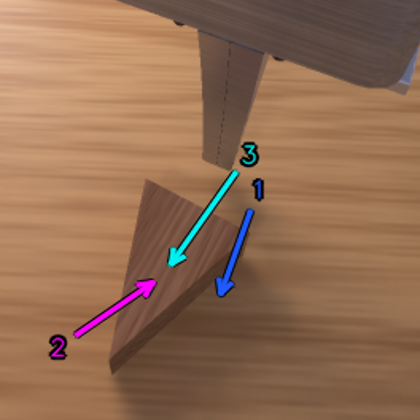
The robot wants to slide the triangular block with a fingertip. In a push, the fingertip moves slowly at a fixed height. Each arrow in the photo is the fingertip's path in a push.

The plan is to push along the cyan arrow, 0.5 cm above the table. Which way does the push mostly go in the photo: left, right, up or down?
down

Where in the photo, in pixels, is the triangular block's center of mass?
(169, 261)

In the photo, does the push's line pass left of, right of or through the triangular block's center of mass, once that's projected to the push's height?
Through it

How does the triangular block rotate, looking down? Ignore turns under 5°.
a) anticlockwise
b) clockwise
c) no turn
c
